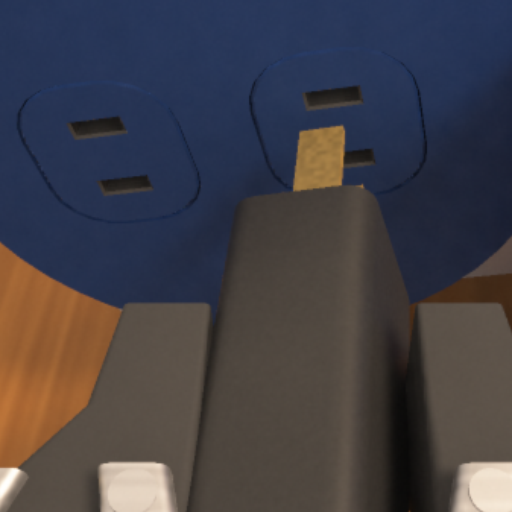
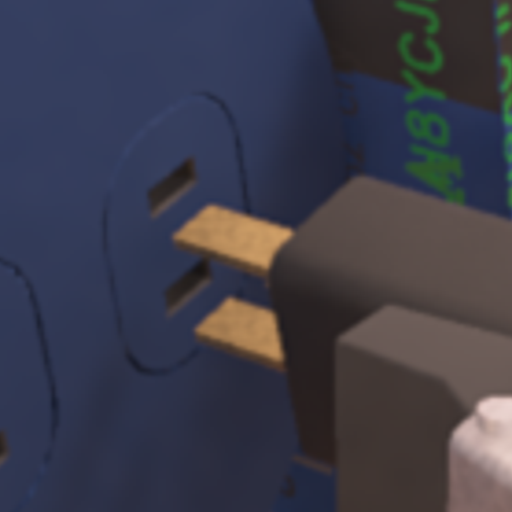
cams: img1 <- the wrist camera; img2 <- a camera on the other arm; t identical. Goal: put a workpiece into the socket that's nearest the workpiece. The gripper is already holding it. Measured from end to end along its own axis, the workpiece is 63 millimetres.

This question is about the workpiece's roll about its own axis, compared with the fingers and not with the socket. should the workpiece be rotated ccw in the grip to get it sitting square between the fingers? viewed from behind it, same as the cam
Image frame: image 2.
no

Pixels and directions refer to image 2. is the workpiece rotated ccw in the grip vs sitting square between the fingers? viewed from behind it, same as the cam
yes

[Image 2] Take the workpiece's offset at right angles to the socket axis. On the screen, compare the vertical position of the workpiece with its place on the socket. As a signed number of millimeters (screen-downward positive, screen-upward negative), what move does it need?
-3 mm

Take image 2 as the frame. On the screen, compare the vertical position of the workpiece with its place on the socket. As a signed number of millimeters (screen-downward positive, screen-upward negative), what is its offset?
+3 mm

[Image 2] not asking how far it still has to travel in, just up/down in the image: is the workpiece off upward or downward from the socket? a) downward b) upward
a

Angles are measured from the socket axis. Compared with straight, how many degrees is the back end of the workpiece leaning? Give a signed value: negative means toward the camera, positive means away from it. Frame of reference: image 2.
-2°

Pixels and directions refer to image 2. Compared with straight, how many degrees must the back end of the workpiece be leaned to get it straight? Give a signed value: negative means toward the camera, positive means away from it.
+2°

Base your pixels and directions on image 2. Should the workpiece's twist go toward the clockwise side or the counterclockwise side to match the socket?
clockwise

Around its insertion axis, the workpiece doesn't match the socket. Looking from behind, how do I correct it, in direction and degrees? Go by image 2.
Clockwise by 4°

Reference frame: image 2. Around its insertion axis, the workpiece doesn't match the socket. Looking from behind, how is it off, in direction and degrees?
Counter-clockwise by 4°

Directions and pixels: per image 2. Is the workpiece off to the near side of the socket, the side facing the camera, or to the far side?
far

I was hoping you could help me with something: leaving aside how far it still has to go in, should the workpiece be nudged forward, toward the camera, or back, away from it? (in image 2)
forward

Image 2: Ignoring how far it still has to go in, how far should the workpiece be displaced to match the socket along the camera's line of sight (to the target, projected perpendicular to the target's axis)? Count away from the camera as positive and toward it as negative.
-1 mm

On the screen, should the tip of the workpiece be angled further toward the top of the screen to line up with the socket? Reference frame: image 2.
No

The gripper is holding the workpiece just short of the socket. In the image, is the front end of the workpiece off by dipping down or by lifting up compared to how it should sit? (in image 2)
up

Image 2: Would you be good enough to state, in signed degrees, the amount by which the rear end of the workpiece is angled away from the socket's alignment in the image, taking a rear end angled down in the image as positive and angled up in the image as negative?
+2°
